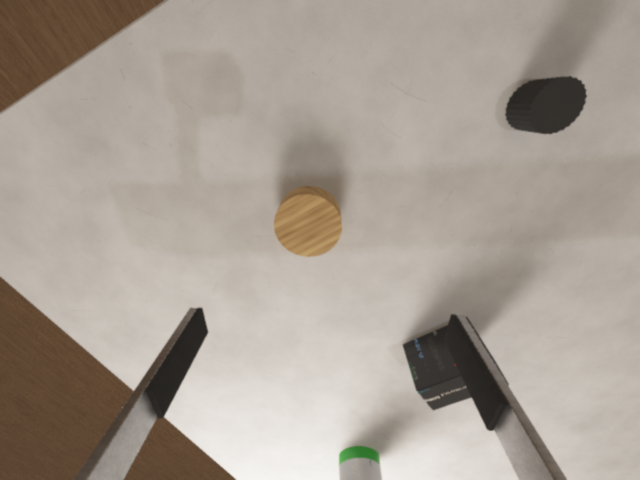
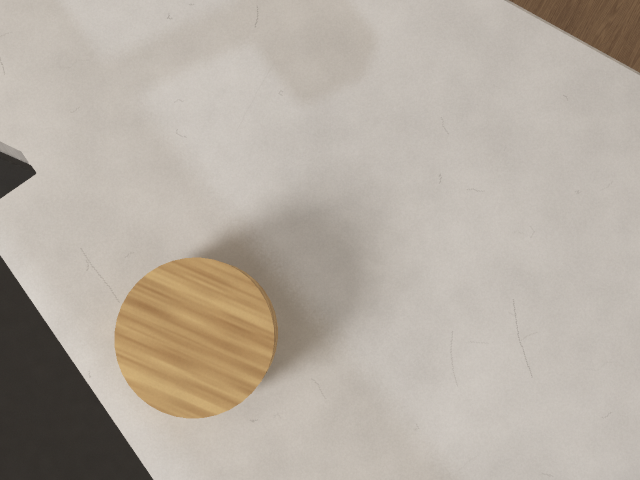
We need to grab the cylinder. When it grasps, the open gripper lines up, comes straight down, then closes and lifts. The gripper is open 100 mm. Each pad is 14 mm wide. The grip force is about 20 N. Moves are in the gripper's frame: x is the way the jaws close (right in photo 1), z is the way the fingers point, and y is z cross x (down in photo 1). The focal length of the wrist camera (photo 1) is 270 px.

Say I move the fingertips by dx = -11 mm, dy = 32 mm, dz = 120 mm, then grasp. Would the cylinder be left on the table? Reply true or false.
true

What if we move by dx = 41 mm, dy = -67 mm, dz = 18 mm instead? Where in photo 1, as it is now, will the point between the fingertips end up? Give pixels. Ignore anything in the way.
(444, 149)

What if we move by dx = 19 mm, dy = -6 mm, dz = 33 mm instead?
(363, 268)
